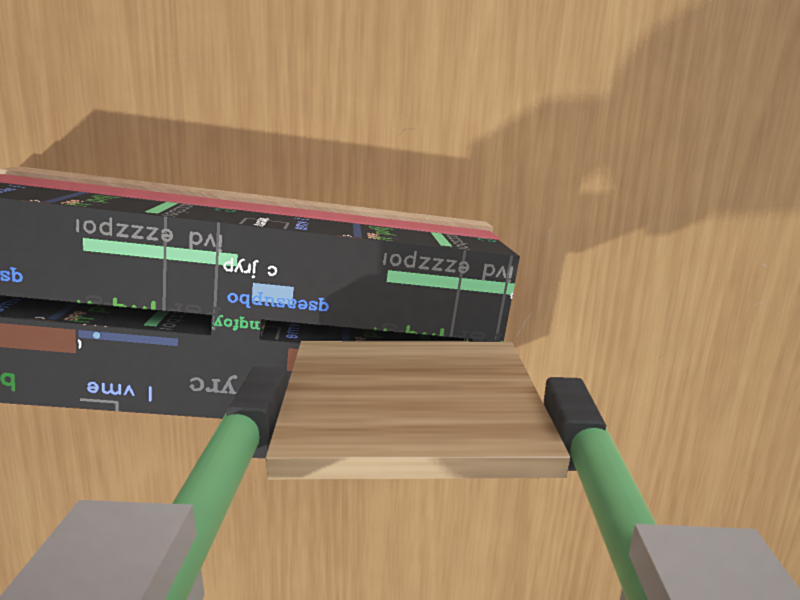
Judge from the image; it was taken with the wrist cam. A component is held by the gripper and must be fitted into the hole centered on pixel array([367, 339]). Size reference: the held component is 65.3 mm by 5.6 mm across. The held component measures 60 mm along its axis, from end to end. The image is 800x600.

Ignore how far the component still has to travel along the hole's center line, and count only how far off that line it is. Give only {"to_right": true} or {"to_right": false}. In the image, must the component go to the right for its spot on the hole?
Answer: {"to_right": false}

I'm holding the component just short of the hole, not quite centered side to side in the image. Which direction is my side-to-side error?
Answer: Rightward.

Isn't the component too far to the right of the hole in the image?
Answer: Yes

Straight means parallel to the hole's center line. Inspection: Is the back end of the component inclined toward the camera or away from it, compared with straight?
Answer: The back end is inclined 3° away from the camera.

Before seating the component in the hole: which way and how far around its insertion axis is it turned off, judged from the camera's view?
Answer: counterclockwise 7°

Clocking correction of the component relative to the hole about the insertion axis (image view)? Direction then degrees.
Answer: CW 7 deg

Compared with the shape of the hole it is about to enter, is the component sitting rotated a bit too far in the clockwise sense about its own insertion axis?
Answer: No

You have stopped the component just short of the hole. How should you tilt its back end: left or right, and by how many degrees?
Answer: Right, 4°

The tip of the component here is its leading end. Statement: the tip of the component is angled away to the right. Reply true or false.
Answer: true

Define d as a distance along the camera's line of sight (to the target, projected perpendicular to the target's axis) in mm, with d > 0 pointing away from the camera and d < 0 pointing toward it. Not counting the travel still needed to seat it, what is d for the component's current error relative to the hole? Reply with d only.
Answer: 4.3

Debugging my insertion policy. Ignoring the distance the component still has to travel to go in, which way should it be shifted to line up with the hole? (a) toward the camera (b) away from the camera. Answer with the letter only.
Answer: a
